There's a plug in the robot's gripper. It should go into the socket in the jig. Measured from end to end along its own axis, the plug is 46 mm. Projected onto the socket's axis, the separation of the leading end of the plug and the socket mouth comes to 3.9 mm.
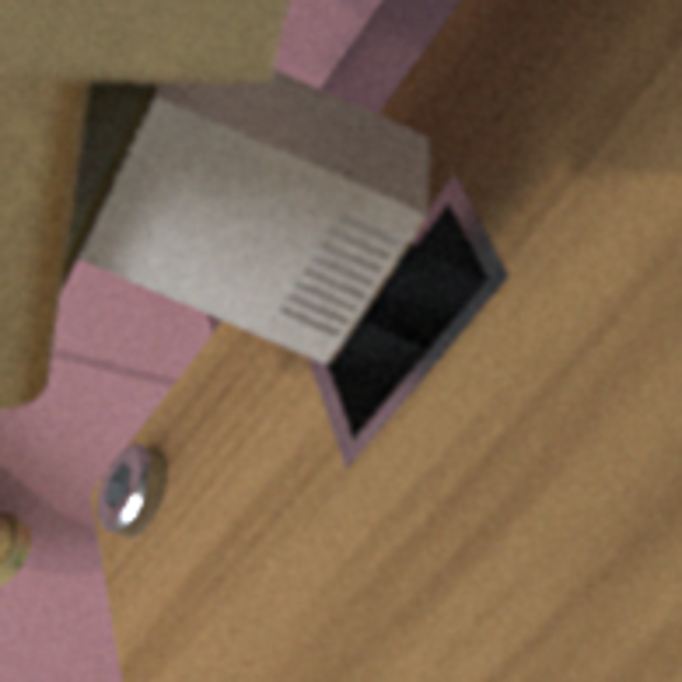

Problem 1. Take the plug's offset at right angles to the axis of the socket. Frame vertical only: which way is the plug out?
Toward the top
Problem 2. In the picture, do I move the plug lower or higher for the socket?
Move it lower in the picture.
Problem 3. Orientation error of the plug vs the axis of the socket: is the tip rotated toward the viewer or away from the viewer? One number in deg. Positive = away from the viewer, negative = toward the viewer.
-18
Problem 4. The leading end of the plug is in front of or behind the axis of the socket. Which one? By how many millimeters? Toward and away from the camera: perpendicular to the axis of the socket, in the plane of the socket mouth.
In front, 1.3 mm
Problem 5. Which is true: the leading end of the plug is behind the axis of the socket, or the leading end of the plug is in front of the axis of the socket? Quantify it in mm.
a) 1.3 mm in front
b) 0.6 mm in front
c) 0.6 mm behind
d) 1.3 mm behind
a
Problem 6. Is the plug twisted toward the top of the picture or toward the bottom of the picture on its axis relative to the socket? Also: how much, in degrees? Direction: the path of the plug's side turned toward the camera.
Down, 12 degrees
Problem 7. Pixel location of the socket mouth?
(402, 321)
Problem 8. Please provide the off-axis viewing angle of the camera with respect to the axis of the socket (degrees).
57 degrees
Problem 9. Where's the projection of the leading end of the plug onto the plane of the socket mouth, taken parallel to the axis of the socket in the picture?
(436, 281)
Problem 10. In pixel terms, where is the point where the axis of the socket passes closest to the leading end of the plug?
(348, 295)
